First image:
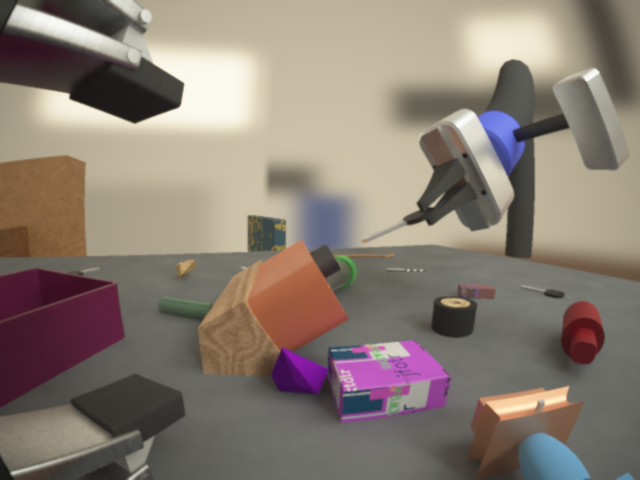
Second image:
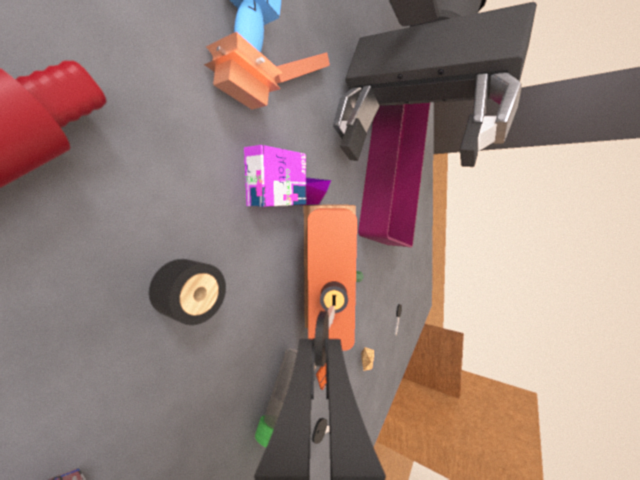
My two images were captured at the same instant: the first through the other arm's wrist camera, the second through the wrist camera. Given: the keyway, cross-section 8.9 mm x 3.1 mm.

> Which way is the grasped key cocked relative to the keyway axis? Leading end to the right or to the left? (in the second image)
right

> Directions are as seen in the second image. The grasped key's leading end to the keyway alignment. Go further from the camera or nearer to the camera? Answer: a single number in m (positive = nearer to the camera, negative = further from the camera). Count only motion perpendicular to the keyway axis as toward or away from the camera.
-0.0013

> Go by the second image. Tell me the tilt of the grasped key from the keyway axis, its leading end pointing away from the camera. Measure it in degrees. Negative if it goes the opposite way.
7

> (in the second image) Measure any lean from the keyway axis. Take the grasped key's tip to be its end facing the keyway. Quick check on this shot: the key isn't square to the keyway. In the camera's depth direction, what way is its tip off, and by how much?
Away from the camera, 7°

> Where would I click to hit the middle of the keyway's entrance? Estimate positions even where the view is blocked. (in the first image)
(333, 256)

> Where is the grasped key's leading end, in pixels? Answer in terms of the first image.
(362, 241)

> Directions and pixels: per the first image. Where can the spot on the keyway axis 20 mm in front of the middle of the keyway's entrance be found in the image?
(357, 241)

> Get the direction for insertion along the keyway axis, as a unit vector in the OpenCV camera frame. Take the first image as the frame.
[-0.86, 0.51, -0.05]

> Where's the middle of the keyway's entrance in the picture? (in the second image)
(334, 300)

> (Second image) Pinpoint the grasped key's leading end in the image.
(332, 311)

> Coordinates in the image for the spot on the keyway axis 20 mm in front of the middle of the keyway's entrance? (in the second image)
(334, 311)

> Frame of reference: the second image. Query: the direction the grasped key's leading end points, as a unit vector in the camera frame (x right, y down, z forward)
[0.16, -0.03, 0.99]

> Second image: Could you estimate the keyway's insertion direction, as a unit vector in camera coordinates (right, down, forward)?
[0.04, -0.16, 0.99]

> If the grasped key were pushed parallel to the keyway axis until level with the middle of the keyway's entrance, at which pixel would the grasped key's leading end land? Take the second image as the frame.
(332, 298)

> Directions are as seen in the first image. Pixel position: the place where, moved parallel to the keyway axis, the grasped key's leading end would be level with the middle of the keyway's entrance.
(334, 258)

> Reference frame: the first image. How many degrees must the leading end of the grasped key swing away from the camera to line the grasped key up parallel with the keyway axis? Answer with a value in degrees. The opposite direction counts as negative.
-6

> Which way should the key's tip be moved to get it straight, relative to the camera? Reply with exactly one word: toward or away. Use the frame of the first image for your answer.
toward
